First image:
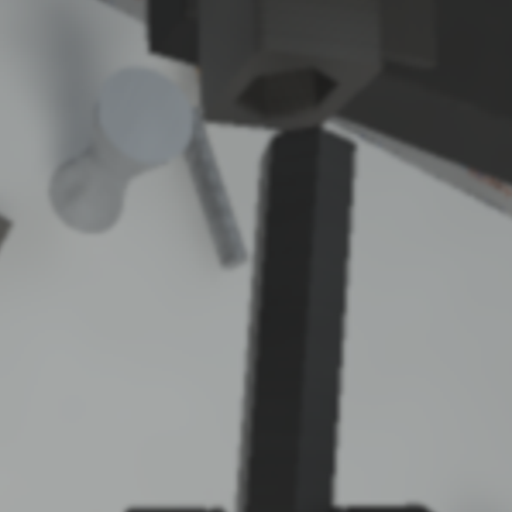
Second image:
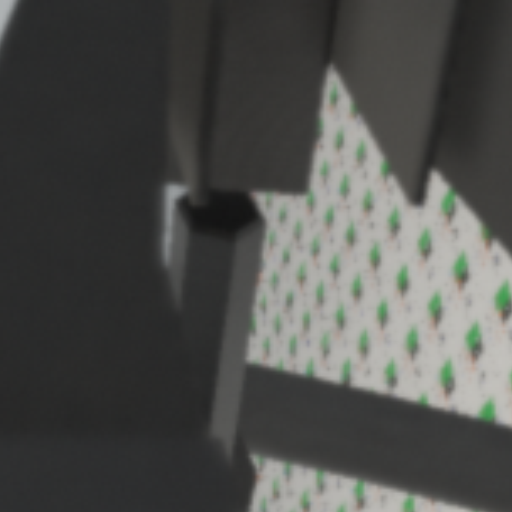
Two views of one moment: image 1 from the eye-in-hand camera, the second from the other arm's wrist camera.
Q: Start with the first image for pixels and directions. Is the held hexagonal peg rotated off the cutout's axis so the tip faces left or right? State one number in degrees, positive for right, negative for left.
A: 5

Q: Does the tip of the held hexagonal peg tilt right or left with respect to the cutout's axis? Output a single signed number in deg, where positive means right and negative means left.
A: 5

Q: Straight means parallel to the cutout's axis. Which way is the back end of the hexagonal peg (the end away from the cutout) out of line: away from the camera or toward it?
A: Toward it

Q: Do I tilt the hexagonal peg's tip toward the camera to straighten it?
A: Yes.

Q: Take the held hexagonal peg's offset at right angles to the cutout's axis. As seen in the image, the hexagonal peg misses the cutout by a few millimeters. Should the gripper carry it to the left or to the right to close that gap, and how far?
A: To the left, 2.1 mm

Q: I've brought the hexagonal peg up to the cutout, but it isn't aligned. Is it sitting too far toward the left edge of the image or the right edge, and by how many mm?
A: The right edge, 2.1 mm

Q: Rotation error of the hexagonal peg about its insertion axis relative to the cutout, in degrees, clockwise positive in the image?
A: -13

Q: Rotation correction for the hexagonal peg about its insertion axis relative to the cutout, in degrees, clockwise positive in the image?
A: +13

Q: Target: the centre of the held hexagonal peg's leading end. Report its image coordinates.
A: (307, 146)

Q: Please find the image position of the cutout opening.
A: (287, 94)

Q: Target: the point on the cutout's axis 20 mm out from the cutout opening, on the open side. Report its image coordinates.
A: (292, 263)

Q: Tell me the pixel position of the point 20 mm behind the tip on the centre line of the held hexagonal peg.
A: (296, 314)

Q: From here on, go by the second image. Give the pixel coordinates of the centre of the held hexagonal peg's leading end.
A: (220, 206)

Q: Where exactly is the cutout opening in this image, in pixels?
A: (229, 153)

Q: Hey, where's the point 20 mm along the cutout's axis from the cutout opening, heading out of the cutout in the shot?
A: (214, 286)

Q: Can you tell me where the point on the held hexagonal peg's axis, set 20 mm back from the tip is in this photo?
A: (205, 324)

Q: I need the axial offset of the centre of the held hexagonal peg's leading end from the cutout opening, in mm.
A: 6.2

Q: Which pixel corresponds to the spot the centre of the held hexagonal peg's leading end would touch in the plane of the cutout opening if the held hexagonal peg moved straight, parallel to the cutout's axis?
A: (225, 162)

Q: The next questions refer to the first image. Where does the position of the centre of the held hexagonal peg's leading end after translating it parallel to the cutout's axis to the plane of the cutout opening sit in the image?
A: (306, 94)

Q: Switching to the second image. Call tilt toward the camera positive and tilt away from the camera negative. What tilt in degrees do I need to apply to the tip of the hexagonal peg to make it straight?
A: -6°

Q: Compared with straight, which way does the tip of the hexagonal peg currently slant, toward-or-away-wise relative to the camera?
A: Toward the camera
